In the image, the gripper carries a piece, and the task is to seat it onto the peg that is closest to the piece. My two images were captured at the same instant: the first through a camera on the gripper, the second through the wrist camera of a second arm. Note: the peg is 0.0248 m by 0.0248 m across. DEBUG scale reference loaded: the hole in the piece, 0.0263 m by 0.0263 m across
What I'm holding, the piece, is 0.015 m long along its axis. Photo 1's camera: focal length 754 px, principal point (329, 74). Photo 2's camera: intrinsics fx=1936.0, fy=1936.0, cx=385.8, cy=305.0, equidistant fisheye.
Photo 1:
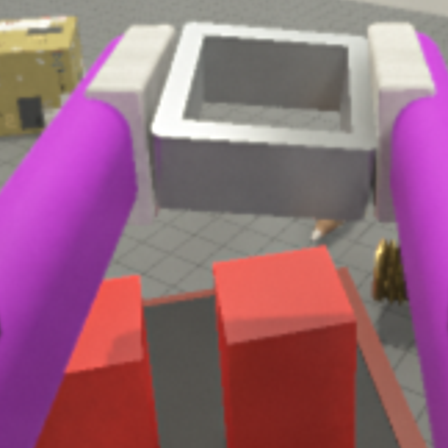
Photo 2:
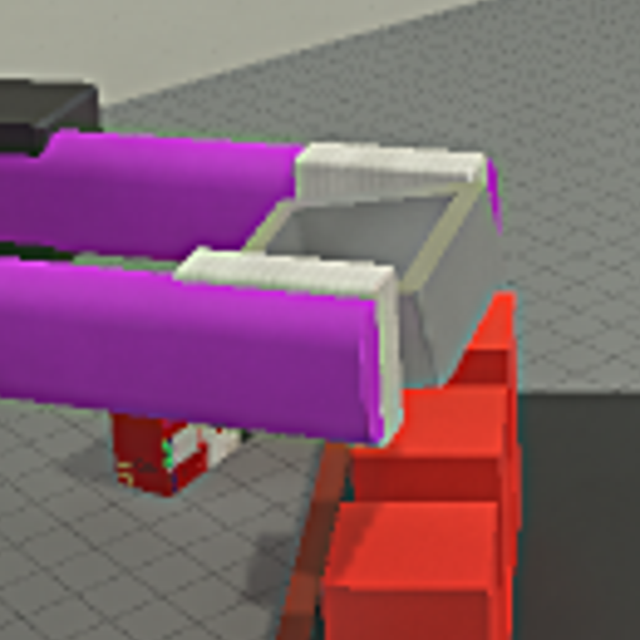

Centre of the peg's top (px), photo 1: (280, 290)
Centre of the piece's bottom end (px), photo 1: (267, 150)
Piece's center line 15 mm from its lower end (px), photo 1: (272, 79)
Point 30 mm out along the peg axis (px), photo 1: (276, 159)
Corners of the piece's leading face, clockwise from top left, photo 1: (186, 89), (358, 102), (366, 223), (153, 209)
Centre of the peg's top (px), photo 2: (411, 543)
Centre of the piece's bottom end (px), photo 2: (371, 332)
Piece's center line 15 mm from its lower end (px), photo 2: (345, 242)
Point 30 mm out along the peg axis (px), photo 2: (402, 368)
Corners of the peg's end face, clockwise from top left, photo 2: (340, 502), (496, 502), (488, 588), (321, 586)
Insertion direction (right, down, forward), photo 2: [0.05, 0.91, 0.42]
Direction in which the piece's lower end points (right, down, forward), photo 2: [0.25, 0.87, 0.43]
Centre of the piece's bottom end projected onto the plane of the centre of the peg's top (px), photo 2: (383, 535)
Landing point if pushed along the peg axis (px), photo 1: (273, 307)

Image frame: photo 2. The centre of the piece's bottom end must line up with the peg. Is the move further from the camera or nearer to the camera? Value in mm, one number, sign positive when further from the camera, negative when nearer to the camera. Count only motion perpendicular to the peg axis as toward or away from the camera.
-2.9

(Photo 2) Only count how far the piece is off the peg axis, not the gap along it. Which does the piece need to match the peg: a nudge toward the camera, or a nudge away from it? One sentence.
It needs a nudge toward the camera.

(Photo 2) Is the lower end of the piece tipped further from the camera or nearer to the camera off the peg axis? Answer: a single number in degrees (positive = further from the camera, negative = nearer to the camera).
2

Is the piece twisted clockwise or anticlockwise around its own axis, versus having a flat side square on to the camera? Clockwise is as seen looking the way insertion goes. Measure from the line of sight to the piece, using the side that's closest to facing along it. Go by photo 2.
Clockwise

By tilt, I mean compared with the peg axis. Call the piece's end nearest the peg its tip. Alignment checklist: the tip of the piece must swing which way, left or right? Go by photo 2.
left

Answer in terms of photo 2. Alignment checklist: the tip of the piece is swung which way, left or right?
right

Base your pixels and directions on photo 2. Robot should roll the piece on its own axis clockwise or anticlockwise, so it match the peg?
anticlockwise

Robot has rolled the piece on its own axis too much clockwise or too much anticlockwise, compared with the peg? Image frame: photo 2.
clockwise

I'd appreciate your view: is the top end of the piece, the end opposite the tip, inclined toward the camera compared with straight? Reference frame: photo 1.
Yes

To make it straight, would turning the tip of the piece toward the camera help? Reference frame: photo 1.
Yes
